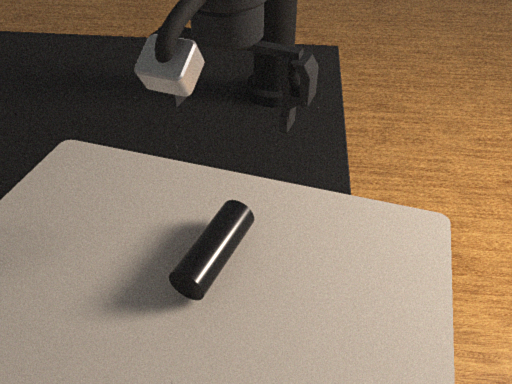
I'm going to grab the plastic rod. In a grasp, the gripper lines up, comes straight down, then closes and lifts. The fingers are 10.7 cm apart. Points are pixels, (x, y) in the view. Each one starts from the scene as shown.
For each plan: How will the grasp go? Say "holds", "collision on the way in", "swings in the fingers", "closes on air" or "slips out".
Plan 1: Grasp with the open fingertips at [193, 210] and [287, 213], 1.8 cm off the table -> slips out
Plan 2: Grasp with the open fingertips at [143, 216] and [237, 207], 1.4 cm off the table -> slips out
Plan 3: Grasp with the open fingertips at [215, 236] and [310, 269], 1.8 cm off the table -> collision on the way in
